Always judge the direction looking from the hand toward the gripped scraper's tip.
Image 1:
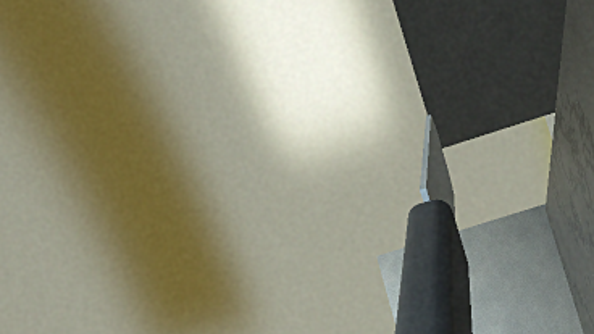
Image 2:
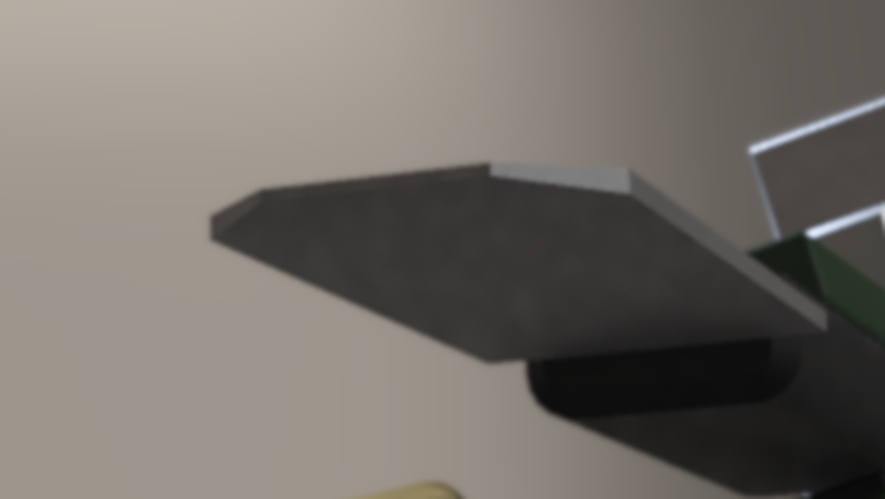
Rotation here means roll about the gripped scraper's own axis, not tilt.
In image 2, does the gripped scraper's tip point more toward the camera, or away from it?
Toward
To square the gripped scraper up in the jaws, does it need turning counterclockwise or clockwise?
Clockwise
